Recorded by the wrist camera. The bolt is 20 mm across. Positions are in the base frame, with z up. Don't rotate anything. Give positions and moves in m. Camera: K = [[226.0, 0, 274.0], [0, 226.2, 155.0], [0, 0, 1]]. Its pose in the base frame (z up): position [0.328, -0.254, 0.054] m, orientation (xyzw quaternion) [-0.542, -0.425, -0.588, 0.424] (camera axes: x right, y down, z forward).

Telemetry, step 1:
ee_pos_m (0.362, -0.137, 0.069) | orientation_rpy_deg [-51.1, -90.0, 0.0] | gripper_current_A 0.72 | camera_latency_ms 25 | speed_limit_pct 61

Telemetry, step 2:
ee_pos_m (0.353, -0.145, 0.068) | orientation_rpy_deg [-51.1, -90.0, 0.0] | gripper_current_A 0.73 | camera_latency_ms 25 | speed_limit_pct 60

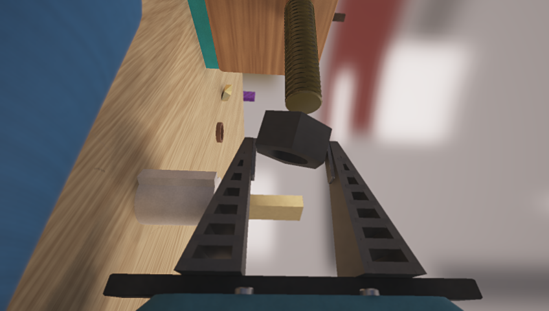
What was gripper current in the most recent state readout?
0.73 A
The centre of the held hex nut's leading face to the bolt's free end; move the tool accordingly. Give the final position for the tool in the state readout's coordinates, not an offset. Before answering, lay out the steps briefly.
Now at (0.353, -0.145, 0.068)
Move by (-0.010, 0.007, 0.004)
x: 0.353 - 0.010 = 0.343
y: -0.145 + 0.007 = -0.138
z: 0.068 + 0.004 = 0.072
=> (0.343, -0.138, 0.072)
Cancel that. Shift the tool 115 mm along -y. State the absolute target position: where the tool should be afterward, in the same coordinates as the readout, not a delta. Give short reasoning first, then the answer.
Now at (0.353, -0.145, 0.068)
Move by (0.000, -0.115, 0.000)
x: 0.353 + 0.000 = 0.353
y: -0.145 - 0.115 = -0.260
z: 0.068 + 0.000 = 0.068
=> (0.353, -0.260, 0.068)
